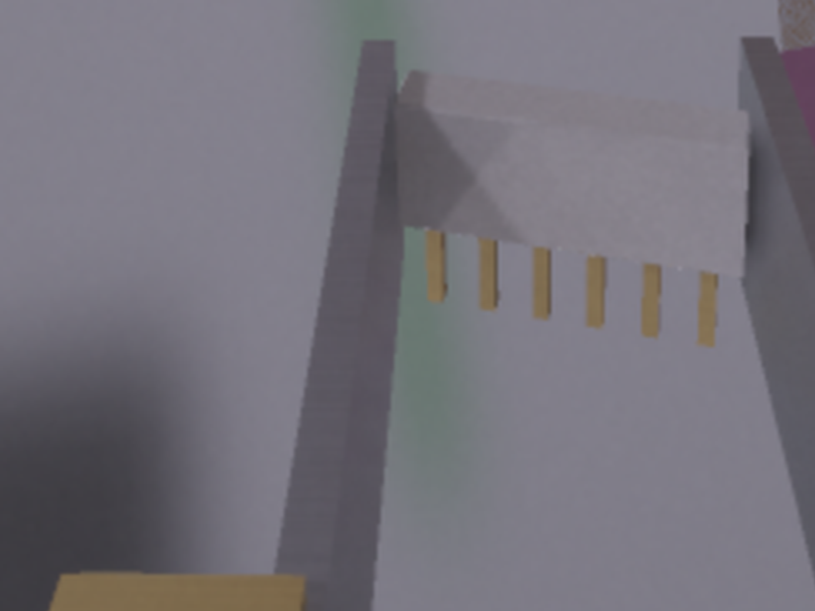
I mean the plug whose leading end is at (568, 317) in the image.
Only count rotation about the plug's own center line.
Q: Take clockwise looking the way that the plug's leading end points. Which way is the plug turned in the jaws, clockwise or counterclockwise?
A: clockwise
